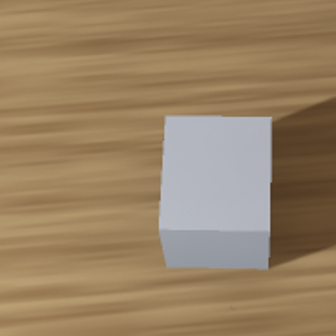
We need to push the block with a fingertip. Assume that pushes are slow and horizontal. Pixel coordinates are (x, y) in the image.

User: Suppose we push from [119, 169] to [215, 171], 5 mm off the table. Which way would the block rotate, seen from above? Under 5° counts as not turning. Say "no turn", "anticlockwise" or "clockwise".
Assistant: clockwise
